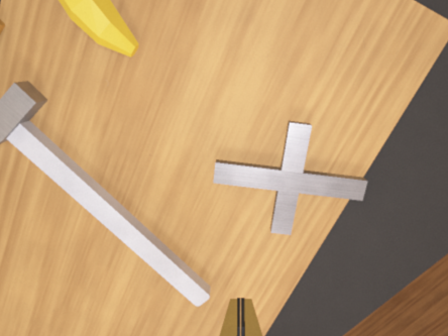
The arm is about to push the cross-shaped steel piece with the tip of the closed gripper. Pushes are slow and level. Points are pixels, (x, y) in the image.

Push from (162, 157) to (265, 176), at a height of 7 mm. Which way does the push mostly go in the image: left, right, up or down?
right

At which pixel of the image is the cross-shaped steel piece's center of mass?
(289, 180)

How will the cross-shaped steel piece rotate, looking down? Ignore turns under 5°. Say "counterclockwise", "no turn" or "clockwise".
no turn
